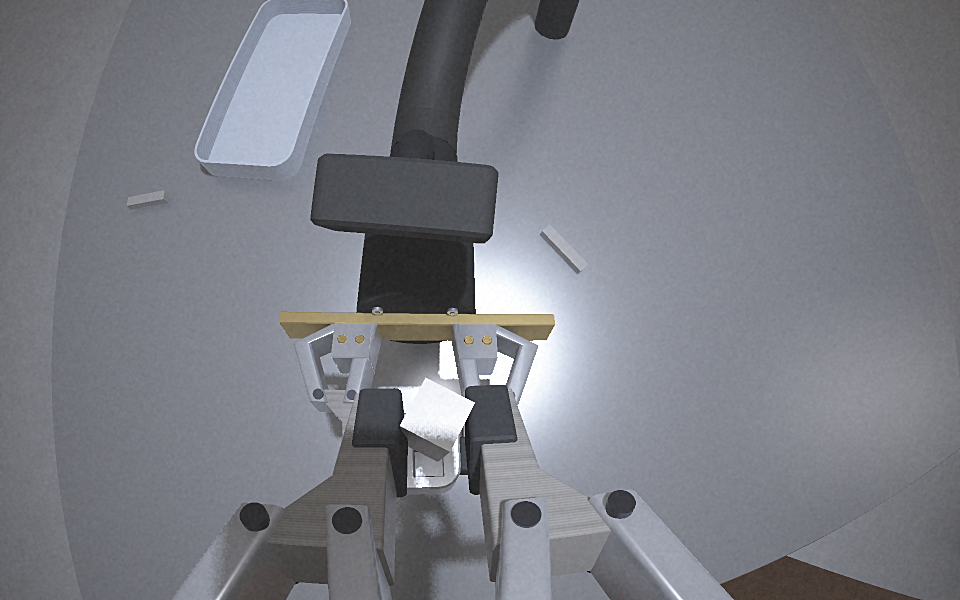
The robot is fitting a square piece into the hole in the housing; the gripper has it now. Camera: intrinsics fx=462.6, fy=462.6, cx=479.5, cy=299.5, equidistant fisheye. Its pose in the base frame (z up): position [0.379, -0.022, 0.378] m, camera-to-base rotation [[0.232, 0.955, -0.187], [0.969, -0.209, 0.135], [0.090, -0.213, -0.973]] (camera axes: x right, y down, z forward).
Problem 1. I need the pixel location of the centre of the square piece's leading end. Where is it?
x=429, y=438

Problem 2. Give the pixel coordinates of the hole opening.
x=428, y=461

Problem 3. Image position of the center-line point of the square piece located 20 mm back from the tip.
x=432, y=430

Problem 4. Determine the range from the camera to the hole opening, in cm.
17.9 cm

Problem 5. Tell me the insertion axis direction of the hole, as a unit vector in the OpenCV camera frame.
[-0.08, 0.45, 0.89]

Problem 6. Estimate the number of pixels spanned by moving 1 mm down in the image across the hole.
2.6

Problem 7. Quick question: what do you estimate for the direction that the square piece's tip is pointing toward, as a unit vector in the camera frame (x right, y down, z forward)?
[-0.13, 0.38, 0.92]

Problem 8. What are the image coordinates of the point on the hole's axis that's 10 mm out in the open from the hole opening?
x=427, y=458

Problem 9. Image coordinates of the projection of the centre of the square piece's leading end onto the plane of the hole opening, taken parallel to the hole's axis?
x=432, y=460

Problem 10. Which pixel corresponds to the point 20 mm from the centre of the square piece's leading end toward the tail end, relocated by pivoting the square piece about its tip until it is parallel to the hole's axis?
x=428, y=424

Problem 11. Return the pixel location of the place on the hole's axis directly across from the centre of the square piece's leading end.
x=423, y=440

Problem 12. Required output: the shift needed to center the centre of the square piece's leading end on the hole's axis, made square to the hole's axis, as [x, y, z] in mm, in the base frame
[0.1, -1.7, 0.1]

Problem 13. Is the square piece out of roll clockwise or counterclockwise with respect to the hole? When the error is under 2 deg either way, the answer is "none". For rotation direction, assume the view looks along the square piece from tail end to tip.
Clockwise

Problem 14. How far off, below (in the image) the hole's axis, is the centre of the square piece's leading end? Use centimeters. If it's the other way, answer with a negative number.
-0.1

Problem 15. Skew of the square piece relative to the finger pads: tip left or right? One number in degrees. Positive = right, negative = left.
-4

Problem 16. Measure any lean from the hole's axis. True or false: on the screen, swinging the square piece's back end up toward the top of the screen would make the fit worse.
False

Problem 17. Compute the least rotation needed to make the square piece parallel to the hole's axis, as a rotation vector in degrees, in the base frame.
[1, -5, 1]

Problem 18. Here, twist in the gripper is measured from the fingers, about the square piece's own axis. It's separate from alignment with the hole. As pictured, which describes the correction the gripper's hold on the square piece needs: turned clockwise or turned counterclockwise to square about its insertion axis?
It needs to be turned counterclockwise.
